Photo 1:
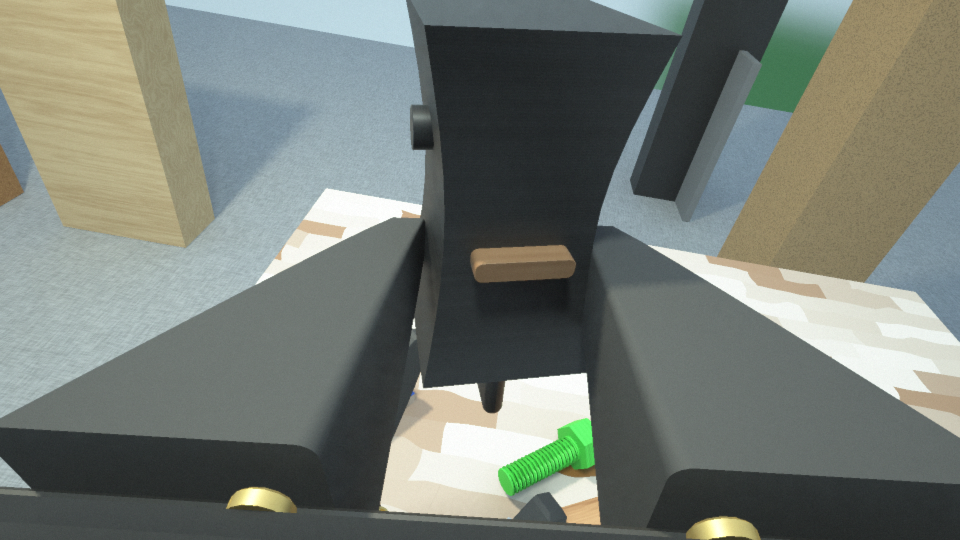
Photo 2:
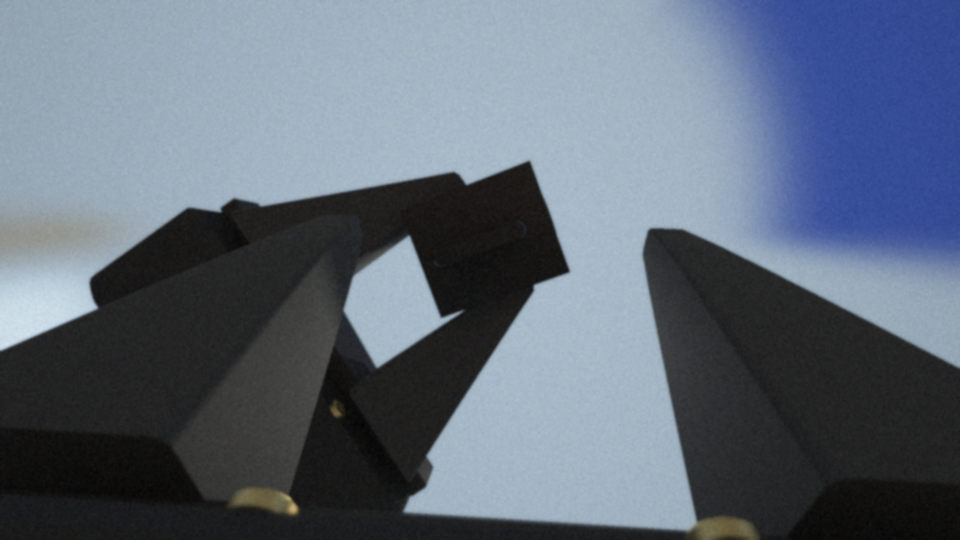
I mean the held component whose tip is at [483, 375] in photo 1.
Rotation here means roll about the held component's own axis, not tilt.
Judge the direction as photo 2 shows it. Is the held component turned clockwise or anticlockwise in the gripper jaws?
clockwise
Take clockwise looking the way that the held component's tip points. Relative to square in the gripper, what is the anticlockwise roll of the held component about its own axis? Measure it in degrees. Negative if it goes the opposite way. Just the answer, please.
14
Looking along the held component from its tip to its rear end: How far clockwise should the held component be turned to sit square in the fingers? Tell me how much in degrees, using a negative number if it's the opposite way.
-14
